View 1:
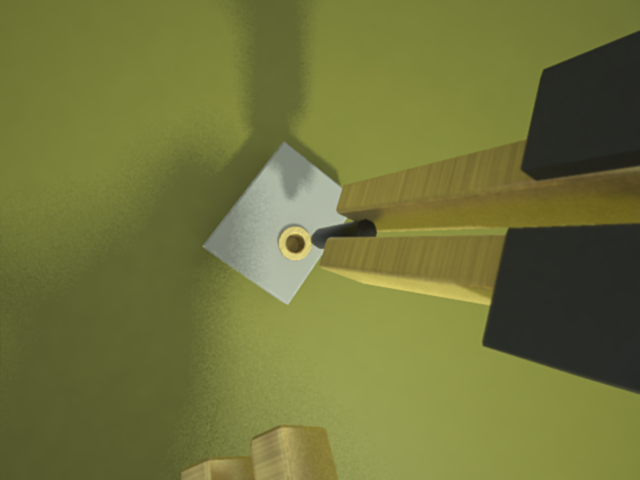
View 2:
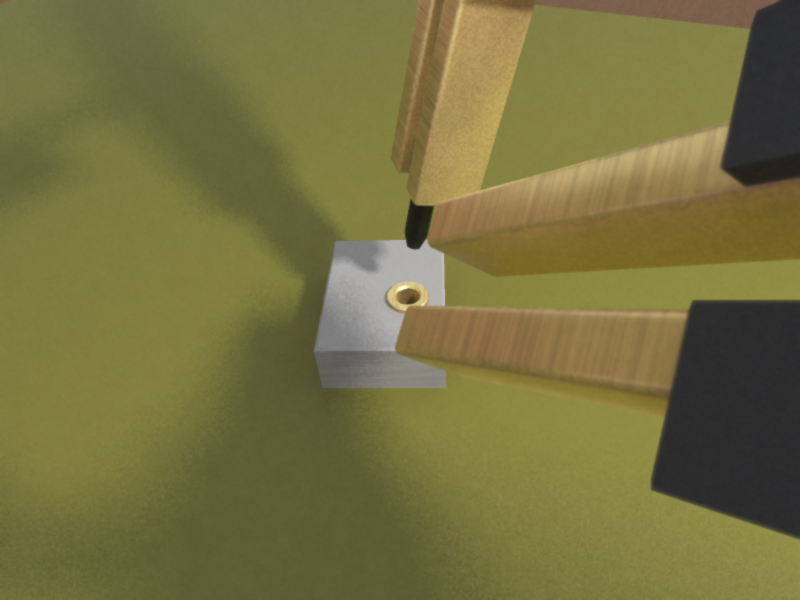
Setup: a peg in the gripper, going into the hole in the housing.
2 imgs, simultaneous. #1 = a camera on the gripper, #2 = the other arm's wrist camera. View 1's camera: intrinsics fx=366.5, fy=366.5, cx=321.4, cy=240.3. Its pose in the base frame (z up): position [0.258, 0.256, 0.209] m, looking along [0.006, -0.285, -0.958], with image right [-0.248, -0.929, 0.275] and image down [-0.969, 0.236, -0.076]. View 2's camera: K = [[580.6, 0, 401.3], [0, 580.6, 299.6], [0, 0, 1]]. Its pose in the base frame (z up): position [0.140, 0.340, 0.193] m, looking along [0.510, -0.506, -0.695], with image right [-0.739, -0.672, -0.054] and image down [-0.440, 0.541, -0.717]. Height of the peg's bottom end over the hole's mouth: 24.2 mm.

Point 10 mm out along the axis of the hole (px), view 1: (300, 241)
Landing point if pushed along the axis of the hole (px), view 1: (303, 243)
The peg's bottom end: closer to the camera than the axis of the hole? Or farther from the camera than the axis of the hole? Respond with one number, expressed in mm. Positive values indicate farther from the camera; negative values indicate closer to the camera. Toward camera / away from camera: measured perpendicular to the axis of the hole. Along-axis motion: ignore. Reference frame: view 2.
2.0
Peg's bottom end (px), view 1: (315, 239)
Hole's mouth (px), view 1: (295, 243)
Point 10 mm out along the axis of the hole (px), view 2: (406, 277)
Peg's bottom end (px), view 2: (413, 245)
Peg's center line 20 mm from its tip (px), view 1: (340, 235)
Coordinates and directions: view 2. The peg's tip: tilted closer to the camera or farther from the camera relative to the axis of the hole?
Closer
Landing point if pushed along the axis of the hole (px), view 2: (415, 291)
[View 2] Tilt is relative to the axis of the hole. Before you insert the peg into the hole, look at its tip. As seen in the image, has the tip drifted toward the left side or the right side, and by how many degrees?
The left side, 13 degrees
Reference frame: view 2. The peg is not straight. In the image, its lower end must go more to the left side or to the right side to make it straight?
right
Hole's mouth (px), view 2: (407, 295)
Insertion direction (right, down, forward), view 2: [0.05, 0.72, 0.70]
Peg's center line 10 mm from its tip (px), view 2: (418, 223)
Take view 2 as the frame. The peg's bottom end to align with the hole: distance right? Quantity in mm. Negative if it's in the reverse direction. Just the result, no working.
-3.5
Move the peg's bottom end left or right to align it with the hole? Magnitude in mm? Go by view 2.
3.5 mm left
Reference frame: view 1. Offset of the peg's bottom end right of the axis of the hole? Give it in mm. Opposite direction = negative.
4.0
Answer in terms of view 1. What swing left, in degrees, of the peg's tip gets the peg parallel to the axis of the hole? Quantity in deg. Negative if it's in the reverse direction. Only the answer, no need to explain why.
-15
